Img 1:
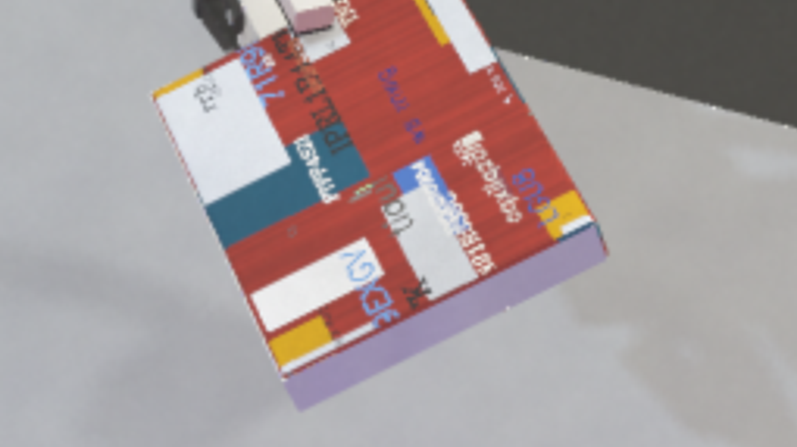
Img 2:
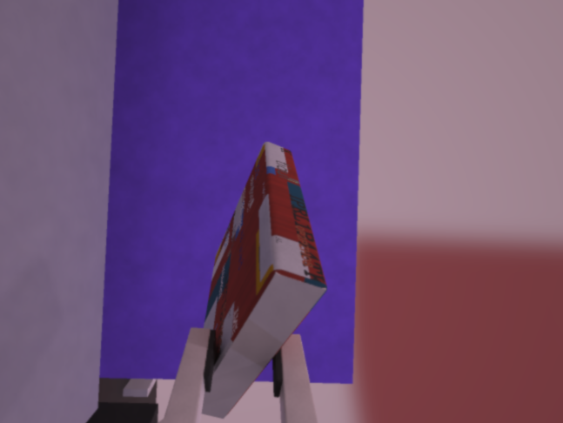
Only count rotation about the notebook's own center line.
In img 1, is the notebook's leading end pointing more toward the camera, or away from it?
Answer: toward
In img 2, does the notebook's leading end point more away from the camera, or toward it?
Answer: away
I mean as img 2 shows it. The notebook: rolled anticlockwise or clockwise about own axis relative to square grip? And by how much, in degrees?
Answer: clockwise, 20 degrees
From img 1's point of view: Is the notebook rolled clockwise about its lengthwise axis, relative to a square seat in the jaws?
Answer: no
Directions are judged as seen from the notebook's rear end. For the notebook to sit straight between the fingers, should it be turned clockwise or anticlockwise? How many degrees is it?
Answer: anticlockwise, 20 degrees
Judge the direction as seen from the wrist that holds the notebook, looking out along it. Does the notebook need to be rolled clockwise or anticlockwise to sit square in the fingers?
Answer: anticlockwise
